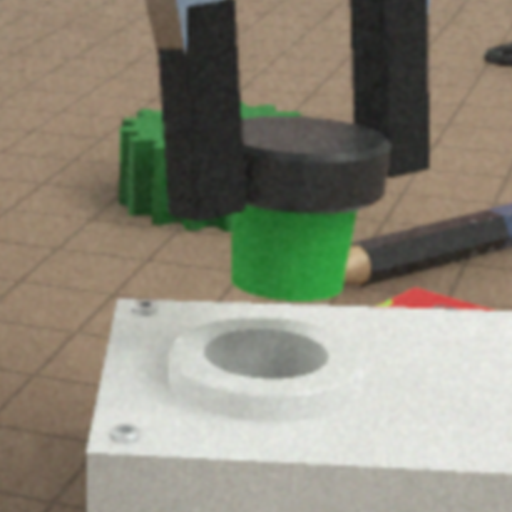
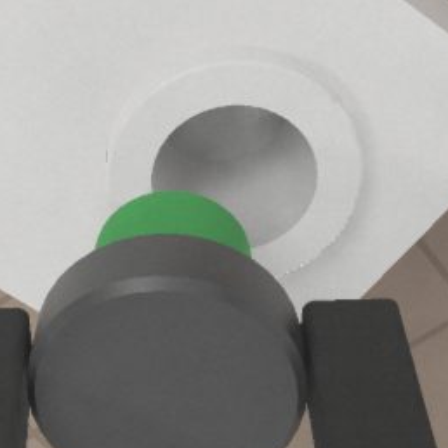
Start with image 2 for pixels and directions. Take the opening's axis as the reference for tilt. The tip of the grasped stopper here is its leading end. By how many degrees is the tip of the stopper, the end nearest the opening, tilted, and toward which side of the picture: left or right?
4° to the right
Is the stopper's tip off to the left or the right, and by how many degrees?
The right, 4°
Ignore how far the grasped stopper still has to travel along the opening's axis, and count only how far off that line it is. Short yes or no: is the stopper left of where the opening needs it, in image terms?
Yes
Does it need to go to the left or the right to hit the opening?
right
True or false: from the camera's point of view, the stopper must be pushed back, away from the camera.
False
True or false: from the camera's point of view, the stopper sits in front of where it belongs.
False
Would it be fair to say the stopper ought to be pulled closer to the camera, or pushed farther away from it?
pulled
